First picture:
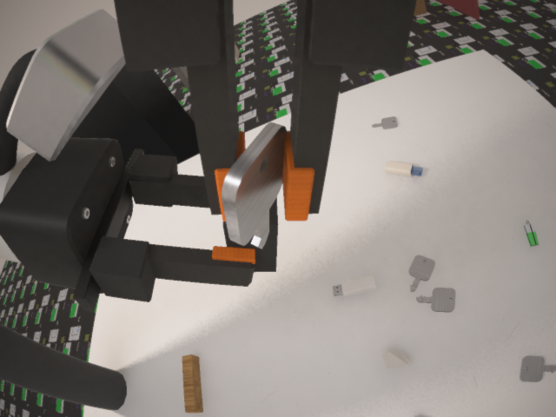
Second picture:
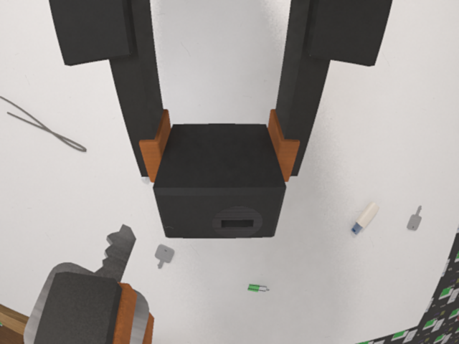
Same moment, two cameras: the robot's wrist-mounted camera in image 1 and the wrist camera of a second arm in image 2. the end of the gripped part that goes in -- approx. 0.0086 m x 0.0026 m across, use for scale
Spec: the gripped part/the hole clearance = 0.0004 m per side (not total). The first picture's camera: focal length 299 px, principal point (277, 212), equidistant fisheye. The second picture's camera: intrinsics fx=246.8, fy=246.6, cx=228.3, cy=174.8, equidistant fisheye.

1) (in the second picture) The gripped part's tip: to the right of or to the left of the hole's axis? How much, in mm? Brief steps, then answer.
Tip at (125, 227), hole at (237, 223)
Gap along the axis ≈ 0.7 mm
Pushed straight in, it lands at (126, 226)
Its miss has a component of 111.3 px to the left
Scale that way ≈ 3.42 px/mm
Offset = 111.3 / 3.42 = 32.5 mm
Answer: 32.5 mm left
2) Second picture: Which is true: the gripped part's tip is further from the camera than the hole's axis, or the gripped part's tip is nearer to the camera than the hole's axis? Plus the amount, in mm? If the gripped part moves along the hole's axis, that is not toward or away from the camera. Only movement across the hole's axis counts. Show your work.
The second picture: tip at (125, 227), hole at (237, 223)
The first picture: tip at (260, 244), hole at (256, 182)
Let g be the gap along the axis, d the offset away from the second picture's camera, and s the offset to the right in the second picture
s ≈ -32.6 mm
In the second picture it looks -0.2 mm out along the axis: 0.77 g + 0.6 d + 0.19 s = -0.2
In the first picture it looks 0.7 mm across the axis (right is positive): 0.97 d + 0.24 s = 0.7
Solving: g = 0.9 mm, d = 8.8 mm
Answer: 8.8 mm further
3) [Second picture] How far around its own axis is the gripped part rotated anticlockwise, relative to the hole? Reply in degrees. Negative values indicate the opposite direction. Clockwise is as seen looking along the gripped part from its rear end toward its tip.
-27
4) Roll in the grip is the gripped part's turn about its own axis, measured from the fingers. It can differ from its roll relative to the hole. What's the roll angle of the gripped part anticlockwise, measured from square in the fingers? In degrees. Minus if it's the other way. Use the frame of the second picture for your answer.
-27
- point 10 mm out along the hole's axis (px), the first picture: (255, 164)
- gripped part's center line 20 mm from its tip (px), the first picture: (259, 211)
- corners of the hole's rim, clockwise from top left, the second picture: (221, 219), (254, 219), (252, 226), (221, 227)
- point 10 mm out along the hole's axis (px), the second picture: (239, 252)
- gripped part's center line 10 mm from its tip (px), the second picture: (114, 254)
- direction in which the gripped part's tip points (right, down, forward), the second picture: [0.08, -0.63, 0.77]
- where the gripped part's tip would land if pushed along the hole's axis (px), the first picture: (260, 245)
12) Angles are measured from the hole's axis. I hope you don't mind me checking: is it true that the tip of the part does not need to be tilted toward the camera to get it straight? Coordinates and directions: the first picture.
No
